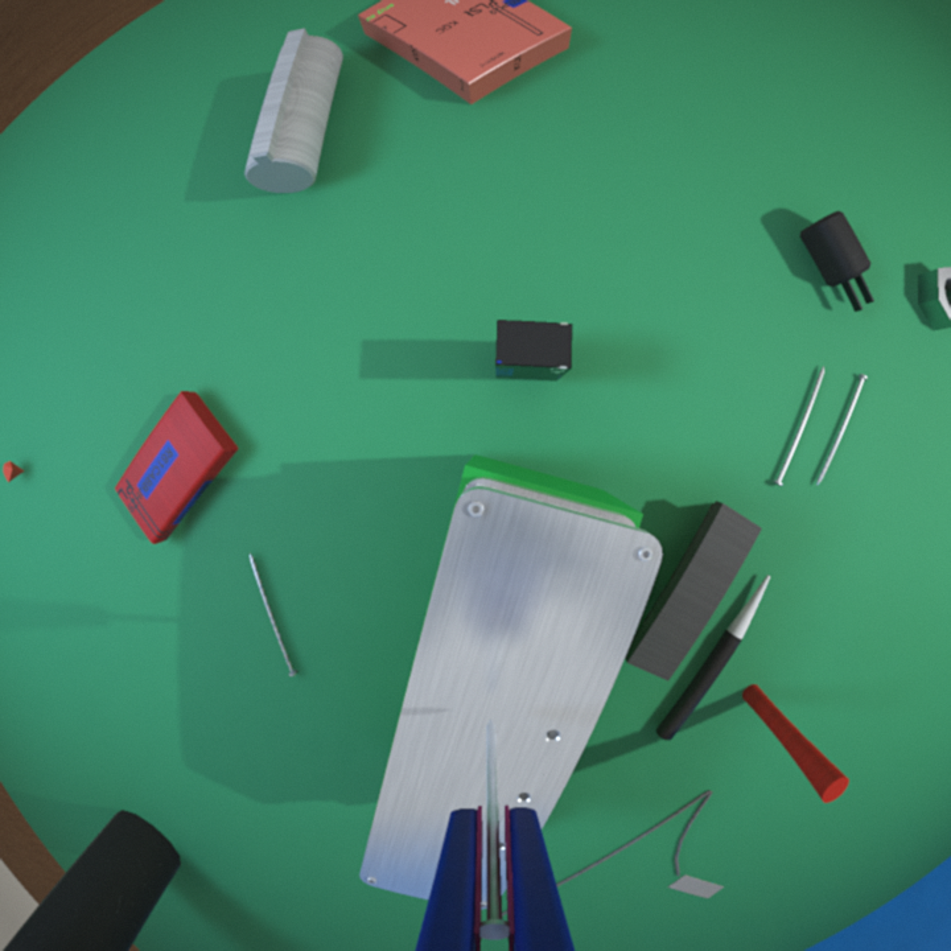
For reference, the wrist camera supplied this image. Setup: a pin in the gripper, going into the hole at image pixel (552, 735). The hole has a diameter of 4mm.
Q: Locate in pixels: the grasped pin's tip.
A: x=490, y=719
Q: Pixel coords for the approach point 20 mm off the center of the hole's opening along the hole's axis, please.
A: x=559, y=777
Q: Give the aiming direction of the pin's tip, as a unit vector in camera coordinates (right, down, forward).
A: [0.02, -0.04, 1.00]
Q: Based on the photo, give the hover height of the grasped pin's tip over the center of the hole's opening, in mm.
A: 7 mm
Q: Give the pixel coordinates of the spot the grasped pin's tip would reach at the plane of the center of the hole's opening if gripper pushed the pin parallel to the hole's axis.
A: x=491, y=705
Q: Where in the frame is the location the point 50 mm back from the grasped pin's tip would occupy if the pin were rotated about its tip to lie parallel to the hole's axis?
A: x=484, y=853
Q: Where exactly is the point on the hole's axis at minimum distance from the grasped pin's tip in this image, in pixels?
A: x=555, y=750
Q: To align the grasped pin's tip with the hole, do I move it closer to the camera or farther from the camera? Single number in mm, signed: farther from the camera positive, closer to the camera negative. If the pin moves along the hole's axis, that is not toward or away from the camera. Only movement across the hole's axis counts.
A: 14
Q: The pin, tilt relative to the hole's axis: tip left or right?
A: left
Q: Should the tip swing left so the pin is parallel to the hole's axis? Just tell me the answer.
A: no
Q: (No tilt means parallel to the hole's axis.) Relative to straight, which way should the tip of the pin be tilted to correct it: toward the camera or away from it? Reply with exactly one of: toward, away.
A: toward
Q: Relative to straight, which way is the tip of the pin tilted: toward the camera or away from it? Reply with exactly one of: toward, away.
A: away
